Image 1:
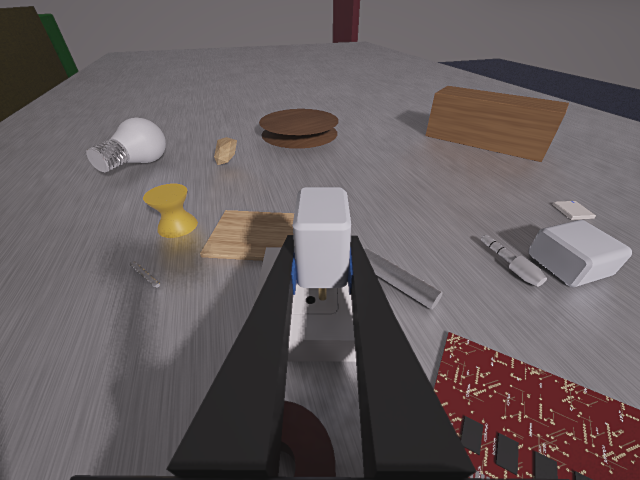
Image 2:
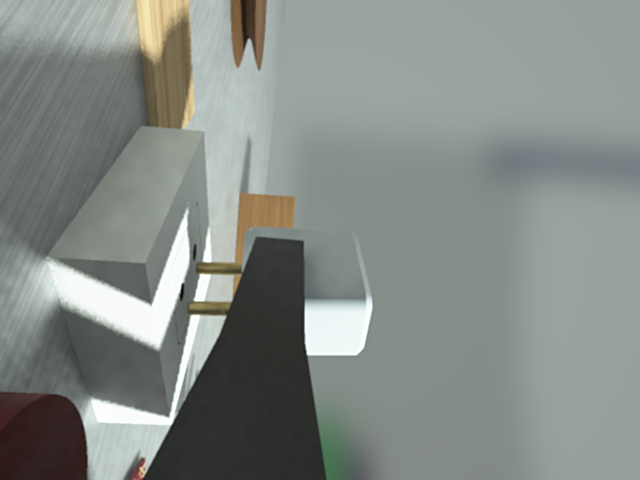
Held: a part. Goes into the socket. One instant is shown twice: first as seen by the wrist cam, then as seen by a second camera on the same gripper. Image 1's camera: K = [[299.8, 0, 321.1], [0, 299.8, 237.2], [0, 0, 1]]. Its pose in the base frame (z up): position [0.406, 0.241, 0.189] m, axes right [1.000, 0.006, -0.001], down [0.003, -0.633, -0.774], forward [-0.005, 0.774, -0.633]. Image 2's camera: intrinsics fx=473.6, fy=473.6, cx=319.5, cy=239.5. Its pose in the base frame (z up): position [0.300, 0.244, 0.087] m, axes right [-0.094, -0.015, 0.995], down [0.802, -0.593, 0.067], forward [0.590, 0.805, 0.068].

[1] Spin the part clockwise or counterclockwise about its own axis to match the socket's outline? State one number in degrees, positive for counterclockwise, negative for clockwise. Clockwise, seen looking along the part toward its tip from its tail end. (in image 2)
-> 0
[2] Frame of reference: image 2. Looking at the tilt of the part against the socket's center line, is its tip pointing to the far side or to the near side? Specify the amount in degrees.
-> 2 deg to the near side
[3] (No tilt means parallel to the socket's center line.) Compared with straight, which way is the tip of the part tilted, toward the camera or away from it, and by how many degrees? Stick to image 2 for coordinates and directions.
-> Toward the camera, 2°
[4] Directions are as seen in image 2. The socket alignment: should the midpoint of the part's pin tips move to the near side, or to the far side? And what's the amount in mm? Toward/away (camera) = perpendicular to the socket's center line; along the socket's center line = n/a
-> 5 mm to the near side
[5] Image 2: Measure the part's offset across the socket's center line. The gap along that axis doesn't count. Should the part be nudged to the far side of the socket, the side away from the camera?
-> No
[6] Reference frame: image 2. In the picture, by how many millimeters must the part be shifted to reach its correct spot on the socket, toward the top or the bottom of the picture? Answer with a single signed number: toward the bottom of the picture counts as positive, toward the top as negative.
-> -5 mm
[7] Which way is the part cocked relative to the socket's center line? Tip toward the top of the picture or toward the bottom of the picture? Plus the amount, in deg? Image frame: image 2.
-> 3 deg down
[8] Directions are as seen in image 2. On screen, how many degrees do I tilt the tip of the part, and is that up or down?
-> 3°, up
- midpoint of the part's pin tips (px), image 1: (322, 286)
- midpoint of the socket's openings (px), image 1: (311, 287)
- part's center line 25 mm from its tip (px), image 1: (322, 252)
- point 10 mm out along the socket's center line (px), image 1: (310, 275)
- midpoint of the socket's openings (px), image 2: (188, 271)
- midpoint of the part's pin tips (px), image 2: (192, 287)
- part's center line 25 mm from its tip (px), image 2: (271, 288)
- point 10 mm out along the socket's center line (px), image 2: (221, 273)
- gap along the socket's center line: 1 mm
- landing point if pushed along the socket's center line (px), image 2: (190, 287)
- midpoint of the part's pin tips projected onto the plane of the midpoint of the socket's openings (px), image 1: (322, 287)
